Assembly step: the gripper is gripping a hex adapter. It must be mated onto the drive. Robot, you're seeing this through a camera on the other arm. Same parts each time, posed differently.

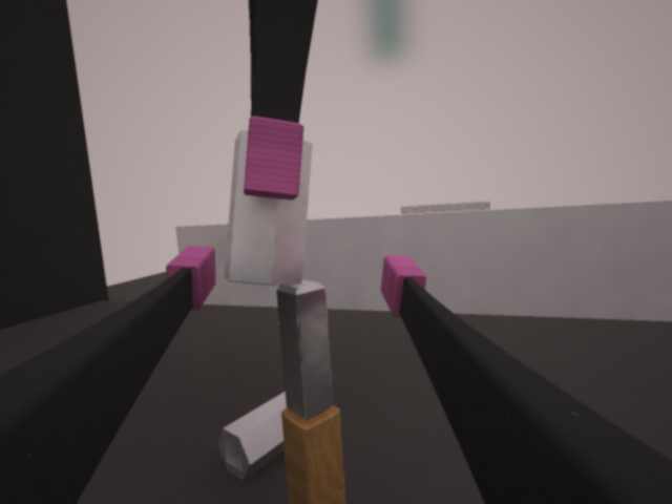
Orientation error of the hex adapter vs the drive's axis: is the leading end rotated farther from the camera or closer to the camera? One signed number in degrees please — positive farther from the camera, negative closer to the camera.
-5.9
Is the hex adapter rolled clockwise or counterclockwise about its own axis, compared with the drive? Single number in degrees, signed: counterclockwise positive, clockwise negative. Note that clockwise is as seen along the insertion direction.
-18.5
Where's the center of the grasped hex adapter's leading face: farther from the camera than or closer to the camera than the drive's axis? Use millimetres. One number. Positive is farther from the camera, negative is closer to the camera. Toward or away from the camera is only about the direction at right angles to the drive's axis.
-4.7
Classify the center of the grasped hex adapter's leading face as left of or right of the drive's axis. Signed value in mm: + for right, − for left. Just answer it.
-12.5
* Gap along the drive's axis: 3.1 mm

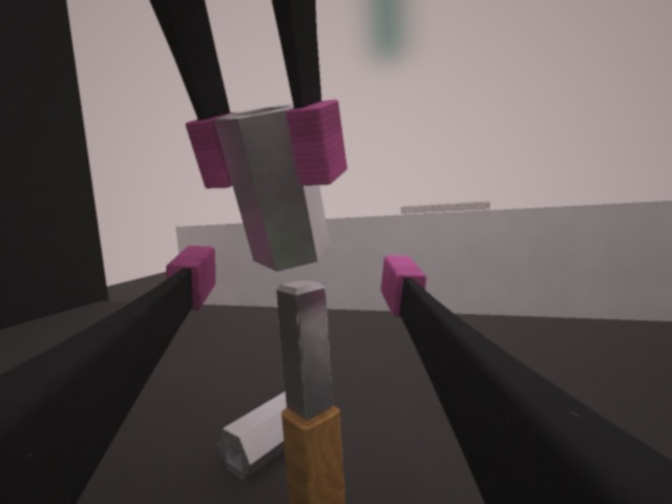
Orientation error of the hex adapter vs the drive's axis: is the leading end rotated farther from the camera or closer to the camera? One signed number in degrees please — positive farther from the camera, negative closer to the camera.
18.8
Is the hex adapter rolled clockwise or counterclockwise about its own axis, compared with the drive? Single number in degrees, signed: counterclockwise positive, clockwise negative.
1.1
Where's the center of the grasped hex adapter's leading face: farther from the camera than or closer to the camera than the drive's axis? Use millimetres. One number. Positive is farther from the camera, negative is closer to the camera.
-1.2
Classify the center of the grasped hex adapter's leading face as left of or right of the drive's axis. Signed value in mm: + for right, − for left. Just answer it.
-1.8
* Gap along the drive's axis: 11.3 mm

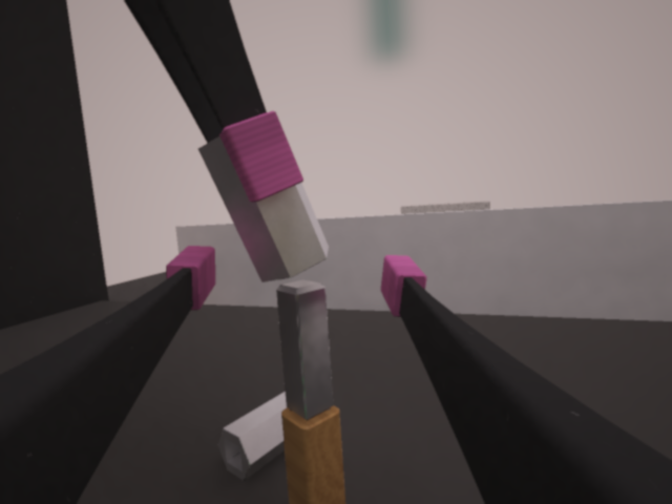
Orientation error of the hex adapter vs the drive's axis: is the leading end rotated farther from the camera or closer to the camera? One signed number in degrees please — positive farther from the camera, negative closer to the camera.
6.6
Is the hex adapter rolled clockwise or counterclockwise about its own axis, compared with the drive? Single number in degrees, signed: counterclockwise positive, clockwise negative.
14.8
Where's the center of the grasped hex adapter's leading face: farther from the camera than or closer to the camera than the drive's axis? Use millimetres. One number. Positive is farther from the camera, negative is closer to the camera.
-1.4
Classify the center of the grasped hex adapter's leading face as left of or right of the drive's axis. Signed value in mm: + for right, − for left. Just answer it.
-0.7
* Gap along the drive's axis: 7.0 mm

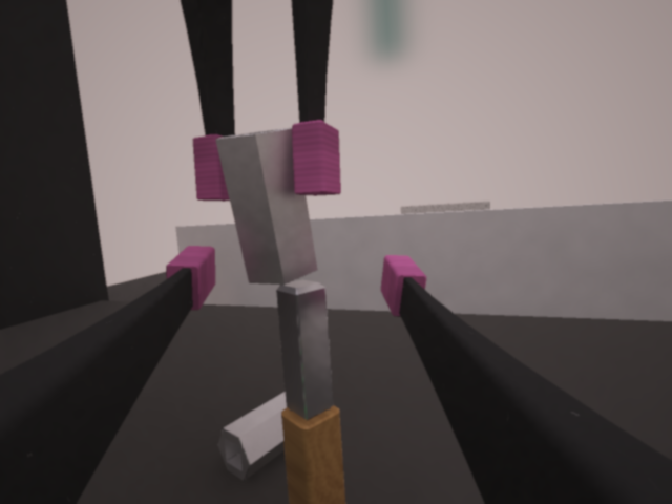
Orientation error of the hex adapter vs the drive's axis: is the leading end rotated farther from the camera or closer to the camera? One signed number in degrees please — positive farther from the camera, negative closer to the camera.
12.9
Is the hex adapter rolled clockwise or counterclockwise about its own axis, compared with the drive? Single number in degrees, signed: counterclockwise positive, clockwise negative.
27.9
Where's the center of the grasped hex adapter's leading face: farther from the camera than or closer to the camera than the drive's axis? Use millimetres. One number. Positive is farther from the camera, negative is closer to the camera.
1.5
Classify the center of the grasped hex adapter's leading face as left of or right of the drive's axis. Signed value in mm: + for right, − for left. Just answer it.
-5.6
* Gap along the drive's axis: 5.2 mm

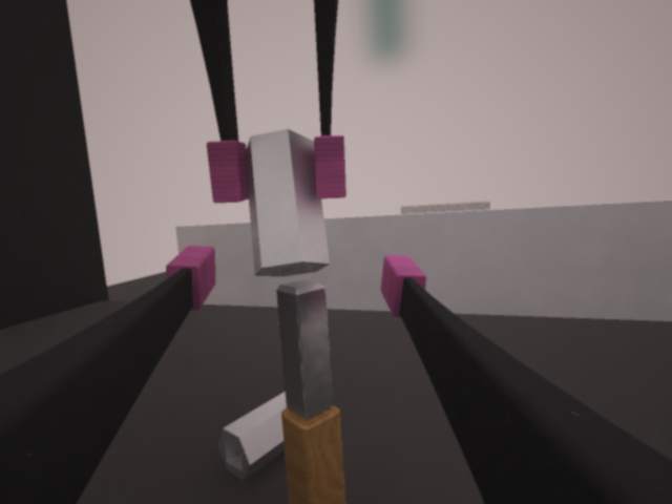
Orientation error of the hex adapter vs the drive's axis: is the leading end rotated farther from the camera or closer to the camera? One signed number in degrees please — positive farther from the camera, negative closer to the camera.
-19.0
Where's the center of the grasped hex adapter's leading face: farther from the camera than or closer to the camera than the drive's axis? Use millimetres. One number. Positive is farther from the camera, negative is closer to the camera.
-1.2
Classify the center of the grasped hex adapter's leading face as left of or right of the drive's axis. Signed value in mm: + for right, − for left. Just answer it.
-2.5
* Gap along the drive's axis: 5.1 mm

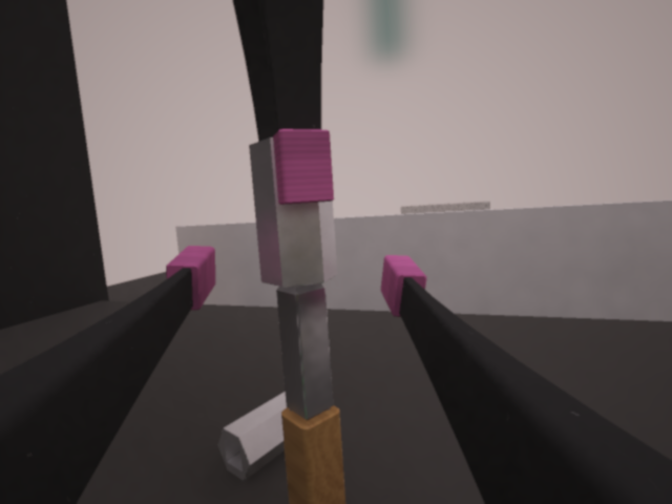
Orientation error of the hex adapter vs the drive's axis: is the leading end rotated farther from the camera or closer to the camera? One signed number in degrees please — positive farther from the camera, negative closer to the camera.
0.1
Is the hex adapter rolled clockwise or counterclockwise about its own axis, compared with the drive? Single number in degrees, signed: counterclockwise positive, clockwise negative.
0.0
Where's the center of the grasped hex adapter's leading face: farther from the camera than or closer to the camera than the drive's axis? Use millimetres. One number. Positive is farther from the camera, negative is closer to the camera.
0.1
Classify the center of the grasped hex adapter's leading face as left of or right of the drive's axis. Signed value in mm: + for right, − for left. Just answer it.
0.1
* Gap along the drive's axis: 1.7 mm

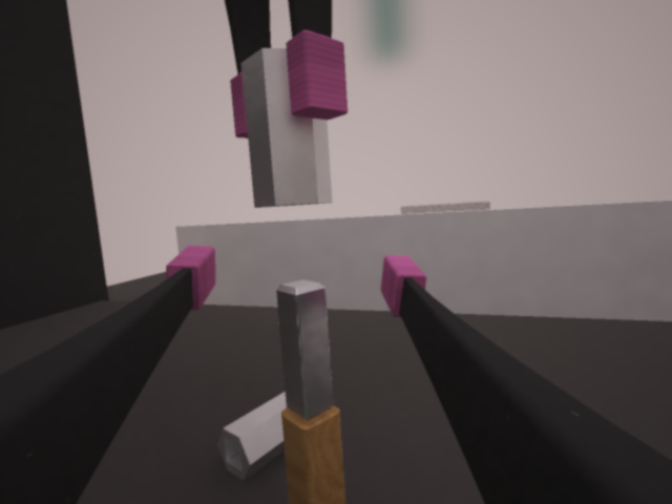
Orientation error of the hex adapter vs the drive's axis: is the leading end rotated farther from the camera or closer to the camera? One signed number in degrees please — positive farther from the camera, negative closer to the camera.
0.0
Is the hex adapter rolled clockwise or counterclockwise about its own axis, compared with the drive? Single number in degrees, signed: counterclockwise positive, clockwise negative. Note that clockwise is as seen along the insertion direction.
0.0
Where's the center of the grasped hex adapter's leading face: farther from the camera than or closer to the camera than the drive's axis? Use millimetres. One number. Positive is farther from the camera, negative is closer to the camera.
0.0
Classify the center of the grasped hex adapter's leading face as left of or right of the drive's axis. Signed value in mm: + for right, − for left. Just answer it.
0.0
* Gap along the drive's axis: 26.9 mm

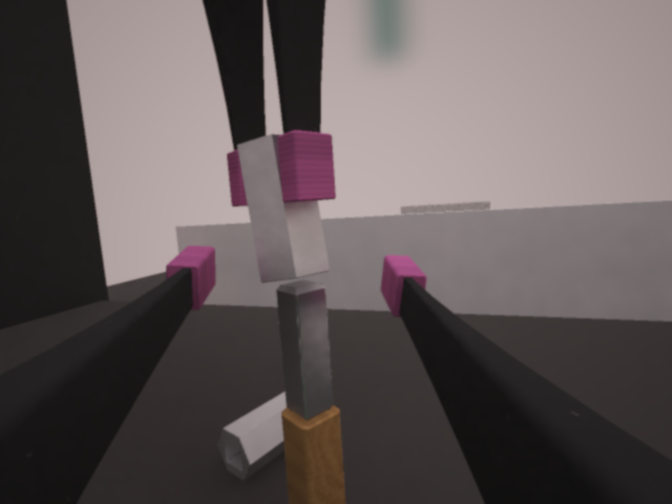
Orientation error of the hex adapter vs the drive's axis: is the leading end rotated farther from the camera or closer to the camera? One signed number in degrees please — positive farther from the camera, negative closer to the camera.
-7.0
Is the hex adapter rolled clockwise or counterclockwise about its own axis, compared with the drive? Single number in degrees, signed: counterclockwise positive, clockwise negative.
27.4
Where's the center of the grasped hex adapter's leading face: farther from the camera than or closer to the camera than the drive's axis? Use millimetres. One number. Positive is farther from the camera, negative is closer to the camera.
1.1
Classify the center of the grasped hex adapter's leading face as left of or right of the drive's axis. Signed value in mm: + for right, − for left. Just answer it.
-1.4
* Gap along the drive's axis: 2.6 mm
